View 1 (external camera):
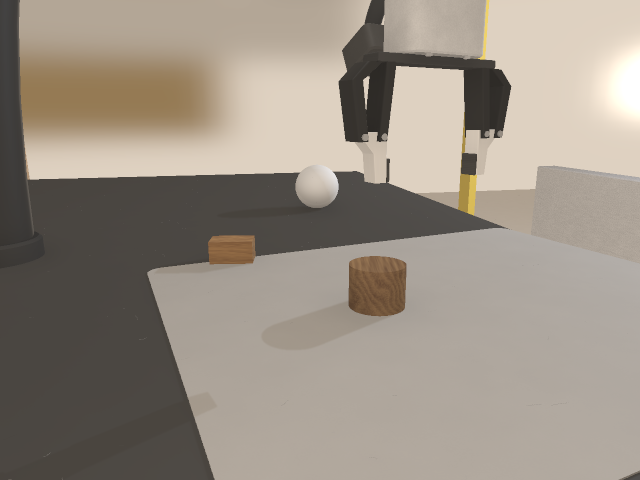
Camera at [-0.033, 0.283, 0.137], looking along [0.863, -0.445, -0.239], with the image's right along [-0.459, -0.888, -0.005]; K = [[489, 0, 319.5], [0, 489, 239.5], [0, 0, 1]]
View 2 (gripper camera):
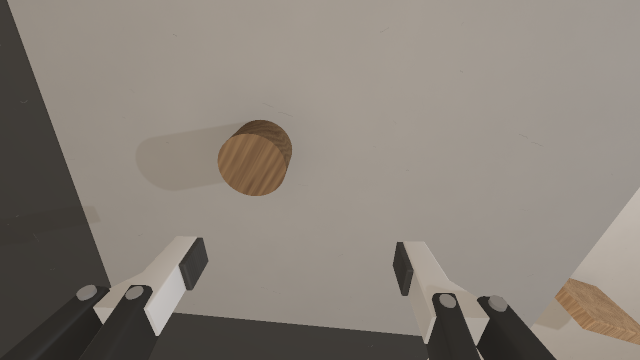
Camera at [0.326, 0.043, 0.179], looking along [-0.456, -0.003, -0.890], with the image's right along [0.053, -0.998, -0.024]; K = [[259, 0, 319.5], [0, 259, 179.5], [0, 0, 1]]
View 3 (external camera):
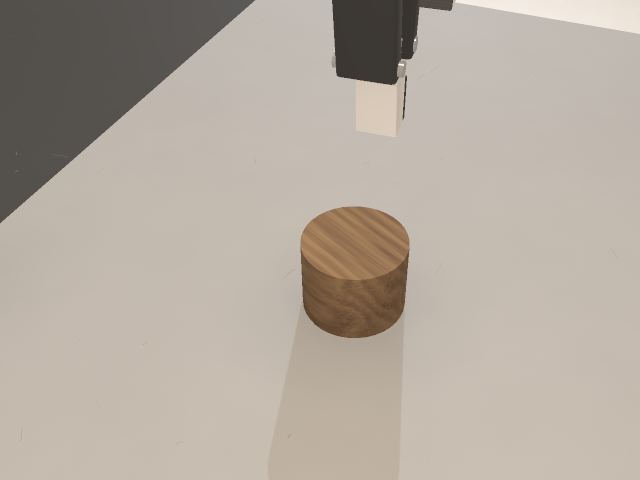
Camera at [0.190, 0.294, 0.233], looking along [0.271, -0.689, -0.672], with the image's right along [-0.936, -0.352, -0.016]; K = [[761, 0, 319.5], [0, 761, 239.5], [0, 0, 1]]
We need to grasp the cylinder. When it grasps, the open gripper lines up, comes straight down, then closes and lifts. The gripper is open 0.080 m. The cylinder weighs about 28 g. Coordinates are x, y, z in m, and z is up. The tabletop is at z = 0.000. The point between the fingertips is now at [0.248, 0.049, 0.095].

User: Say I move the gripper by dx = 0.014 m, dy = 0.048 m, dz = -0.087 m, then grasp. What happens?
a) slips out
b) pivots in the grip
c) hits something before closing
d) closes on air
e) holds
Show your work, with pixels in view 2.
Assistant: Open fingertips: [186, 143] and [300, 144]
Their height above the table: 0.008 m
Way in: clear.
The fingers overlap it by 0.025 m from their tips.
Width at the pads: 0.042 m
Once gripped, the pads press on it about 5° from head-on.
Weight: about 28 g
Center of mass: [258, 156], 0.006 m horizontally from the middle of where it's gripped
The pads can hold that.
Answer: e
